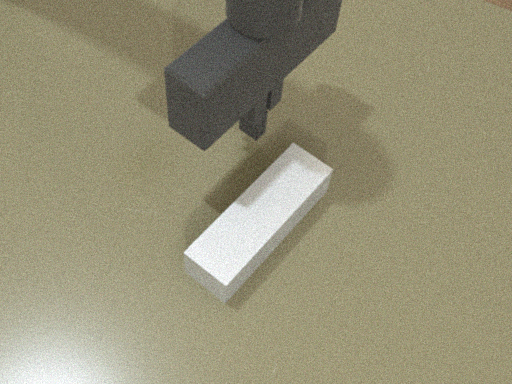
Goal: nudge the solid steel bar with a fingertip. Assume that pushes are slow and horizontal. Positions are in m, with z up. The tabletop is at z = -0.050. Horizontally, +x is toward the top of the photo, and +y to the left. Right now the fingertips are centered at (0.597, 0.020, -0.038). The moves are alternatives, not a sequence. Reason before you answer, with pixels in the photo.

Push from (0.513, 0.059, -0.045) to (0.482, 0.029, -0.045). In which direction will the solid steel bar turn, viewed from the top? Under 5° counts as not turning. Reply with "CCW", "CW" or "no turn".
Center of mass: (260, 219)
Path: (199, 221) to (238, 259)
Looking along the push, its line passes 0.031 m right of the center of mass.
Pushing on the right turns it counterclockwise.
Answer: CCW

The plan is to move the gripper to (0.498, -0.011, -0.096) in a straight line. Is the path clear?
Path of the gripper's tip: (252, 130) to (284, 270)
Height above the table: 0.012 m to -0.046 m
After 0.025 m, a finger hits the table at (251, 154).
Answer: No

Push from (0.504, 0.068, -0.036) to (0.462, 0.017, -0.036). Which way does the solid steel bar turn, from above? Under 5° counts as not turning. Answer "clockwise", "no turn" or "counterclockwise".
Center of mass: (260, 219)
Path: (186, 226) to (255, 279)
Looking along the push, its line passes 0.040 m right of the center of mass.
Pushing on the right turns it counterclockwise.
Answer: counterclockwise
